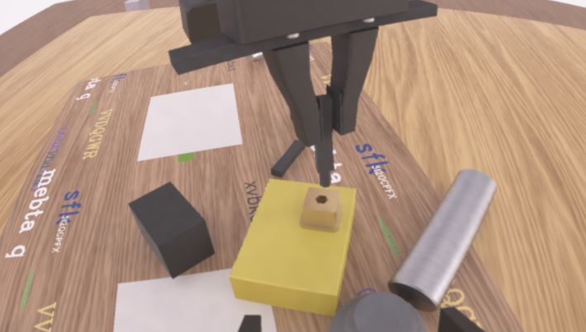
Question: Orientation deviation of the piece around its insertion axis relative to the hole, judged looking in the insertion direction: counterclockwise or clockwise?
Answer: counterclockwise
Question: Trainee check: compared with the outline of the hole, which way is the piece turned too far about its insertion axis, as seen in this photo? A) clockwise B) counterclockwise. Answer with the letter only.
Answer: B
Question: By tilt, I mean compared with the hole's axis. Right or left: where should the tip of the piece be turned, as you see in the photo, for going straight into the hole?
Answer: left
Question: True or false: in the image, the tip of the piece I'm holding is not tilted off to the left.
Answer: True
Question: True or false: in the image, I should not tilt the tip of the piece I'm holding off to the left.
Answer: False
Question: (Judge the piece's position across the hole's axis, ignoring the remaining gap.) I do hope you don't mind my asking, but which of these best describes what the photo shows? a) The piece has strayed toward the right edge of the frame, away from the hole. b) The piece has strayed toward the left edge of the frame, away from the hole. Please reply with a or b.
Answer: a
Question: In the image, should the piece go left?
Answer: Yes
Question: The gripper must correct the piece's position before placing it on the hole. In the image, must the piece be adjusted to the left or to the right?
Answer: To the left
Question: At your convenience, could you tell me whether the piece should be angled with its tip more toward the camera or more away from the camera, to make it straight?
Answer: Away
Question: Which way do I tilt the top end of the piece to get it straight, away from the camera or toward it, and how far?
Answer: Toward the camera, 3 degrees
